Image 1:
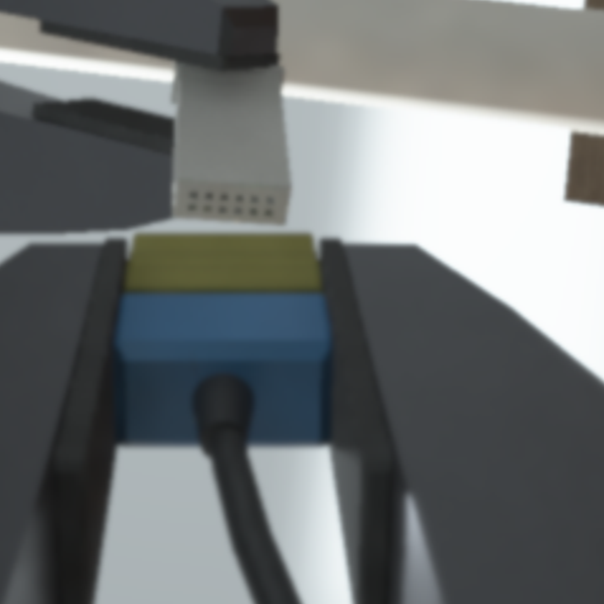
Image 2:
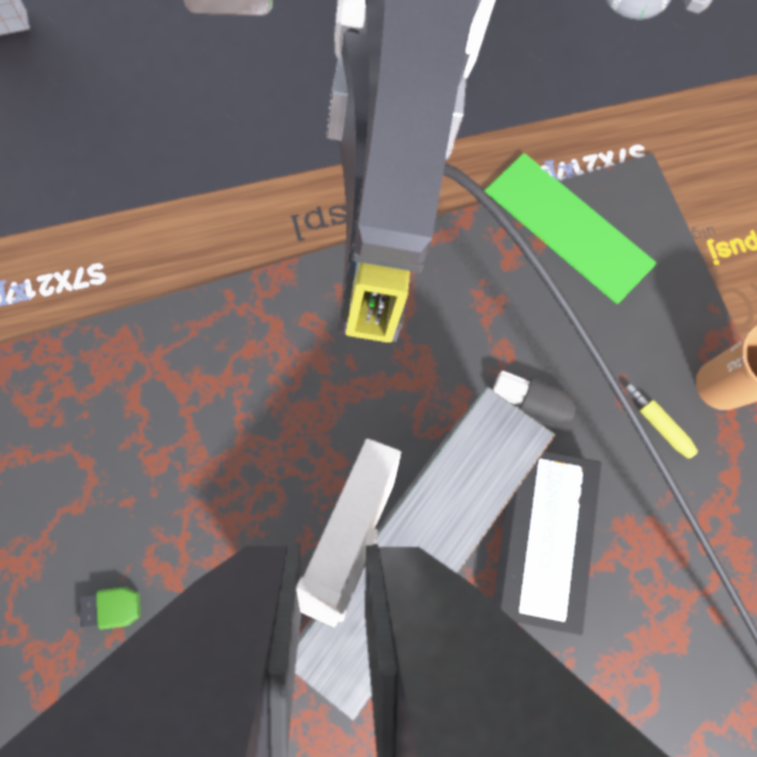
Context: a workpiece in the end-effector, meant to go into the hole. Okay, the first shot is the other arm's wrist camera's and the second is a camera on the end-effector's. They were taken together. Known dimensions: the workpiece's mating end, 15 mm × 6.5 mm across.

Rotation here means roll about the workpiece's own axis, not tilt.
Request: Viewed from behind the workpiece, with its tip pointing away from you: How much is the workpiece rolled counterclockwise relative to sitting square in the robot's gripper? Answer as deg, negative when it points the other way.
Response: -1
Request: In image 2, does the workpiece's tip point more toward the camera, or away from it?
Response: Away
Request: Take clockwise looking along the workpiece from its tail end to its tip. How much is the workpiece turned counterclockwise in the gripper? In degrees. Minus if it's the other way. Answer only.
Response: -1
